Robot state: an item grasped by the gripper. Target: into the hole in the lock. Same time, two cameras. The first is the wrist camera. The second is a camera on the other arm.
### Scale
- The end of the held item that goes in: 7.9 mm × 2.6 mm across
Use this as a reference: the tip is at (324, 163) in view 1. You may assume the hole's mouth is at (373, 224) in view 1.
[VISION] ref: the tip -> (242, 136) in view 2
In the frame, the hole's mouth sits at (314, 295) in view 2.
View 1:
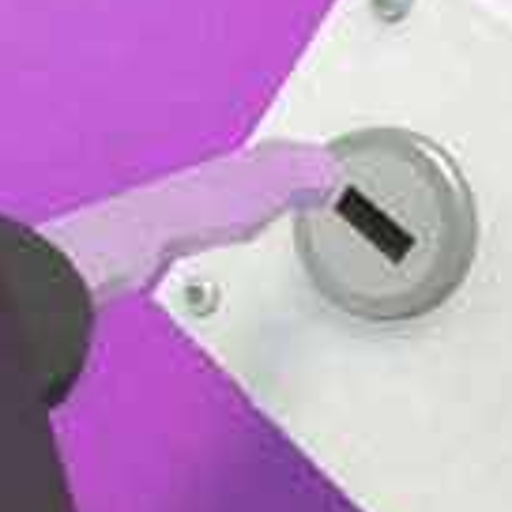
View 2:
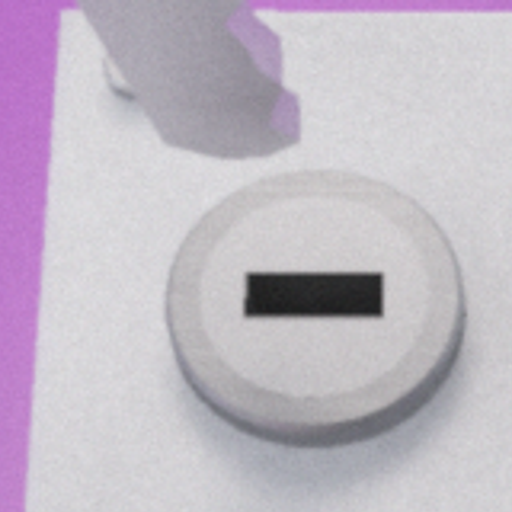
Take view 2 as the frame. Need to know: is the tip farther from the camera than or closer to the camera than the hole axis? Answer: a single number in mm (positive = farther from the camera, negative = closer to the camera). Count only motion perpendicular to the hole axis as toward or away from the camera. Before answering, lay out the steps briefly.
View 2: tip at (242, 136), hole at (314, 295)
View 1: tip at (324, 163), hole at (373, 224)
Let g be the gap along the axis, d the offset away from view 2's camera, and s the offset to the right in view 2
s ≈ -2.2 mm
In view 2 it looks 9.5 mm out along the axis: 0.51 g + 0.86 d + 0.01 s = 9.5
In view 1 it looks 3.4 mm out along the axis: 0.52 g - 0.48 d - 0.71 s = 3.4
Solving: g = 8.9 mm, d = 5.8 mm
Final answer: 5.8
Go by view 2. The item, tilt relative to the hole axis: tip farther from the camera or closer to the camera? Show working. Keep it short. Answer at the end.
If it were straight, the item would be seen about 35° from end-on
It's seen about 19° from end-on
Its rear end leans 35 - 19 = 16° closer to the camera, so its tip points farther from the camera
Final answer: farther
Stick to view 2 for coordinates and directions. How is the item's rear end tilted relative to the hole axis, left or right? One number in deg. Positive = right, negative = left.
-4
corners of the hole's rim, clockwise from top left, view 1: (350, 182), (416, 239), (397, 266), (332, 208)
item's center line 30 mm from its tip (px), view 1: (69, 265)
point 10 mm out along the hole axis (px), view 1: (314, 231)
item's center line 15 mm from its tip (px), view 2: (198, 47)
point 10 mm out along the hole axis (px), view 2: (296, 204)
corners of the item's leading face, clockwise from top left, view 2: (221, 114), (262, 113), (264, 158), (222, 159)
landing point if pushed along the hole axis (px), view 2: (262, 221)
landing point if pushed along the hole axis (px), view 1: (376, 159)
